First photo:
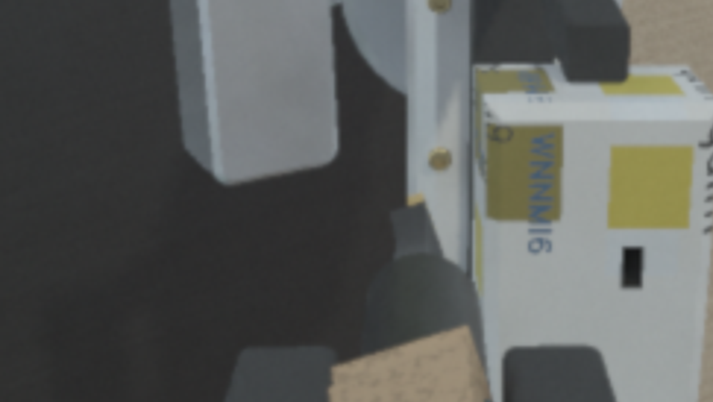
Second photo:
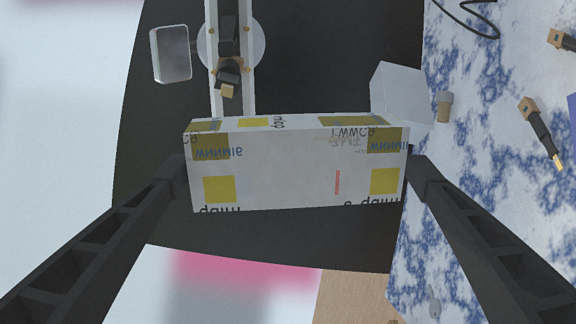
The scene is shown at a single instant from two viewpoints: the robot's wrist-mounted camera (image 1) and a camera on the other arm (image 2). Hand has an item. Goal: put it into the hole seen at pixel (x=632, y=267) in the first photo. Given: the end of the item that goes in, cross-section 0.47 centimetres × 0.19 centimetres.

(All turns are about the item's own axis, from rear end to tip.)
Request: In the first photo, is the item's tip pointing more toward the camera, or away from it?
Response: Away

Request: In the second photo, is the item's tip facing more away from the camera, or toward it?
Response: Toward

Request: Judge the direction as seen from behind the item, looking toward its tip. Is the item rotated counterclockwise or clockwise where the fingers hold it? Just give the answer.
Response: Counterclockwise
